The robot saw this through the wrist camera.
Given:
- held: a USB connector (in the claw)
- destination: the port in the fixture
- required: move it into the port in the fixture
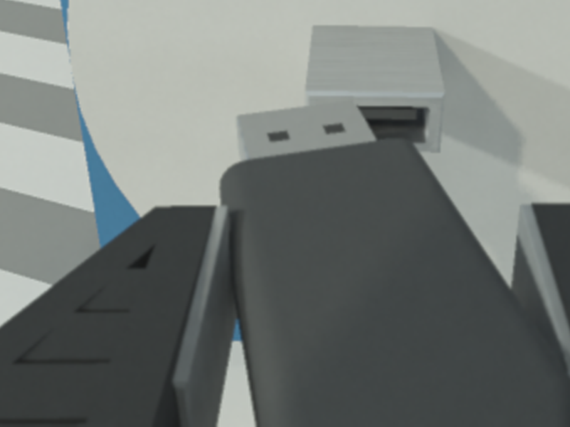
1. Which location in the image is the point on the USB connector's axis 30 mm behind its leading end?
(378, 332)
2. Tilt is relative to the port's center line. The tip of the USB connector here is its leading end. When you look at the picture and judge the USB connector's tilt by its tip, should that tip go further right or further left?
The tip should go further right.
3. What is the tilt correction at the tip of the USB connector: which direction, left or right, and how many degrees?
Right, 14.3°
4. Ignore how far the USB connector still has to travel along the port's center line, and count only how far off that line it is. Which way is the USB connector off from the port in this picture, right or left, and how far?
Left, 8.2 mm
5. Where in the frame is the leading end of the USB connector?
(296, 126)
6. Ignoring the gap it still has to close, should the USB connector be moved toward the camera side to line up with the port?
No
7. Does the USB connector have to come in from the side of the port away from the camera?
No
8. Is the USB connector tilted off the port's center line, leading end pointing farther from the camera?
Yes
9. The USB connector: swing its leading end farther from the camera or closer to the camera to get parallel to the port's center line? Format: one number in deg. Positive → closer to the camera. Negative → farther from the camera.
+6.4
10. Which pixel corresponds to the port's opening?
(374, 124)
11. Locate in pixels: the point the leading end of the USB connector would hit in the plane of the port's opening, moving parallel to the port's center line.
(301, 87)
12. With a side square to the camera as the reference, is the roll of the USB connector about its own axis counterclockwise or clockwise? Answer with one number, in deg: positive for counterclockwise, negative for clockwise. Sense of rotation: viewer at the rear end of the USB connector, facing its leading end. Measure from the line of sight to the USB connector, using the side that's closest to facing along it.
-16.7
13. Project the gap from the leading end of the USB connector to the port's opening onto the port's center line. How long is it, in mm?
7.7 mm
